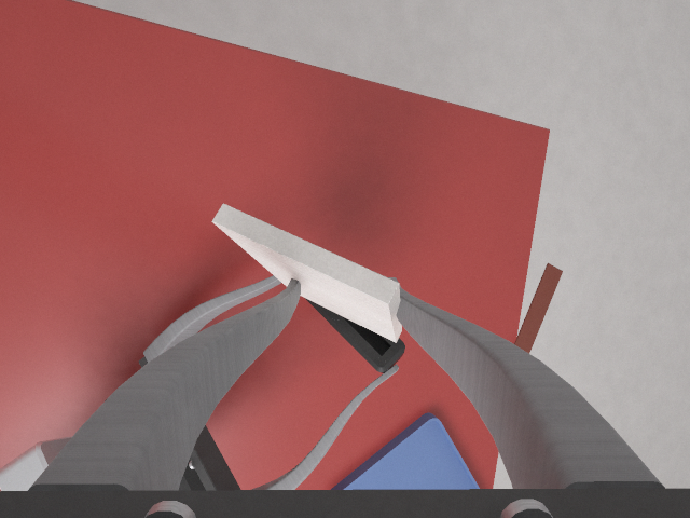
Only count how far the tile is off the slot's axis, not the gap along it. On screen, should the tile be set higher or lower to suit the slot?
higher
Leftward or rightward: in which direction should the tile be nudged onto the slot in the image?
Leftward
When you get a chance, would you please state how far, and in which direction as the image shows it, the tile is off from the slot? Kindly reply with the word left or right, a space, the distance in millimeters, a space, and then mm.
right 2 mm
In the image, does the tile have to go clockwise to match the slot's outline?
Yes.
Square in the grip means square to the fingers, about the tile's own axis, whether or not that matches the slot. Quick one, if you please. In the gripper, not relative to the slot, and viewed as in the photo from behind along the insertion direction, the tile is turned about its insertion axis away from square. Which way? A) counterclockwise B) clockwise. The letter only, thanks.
B
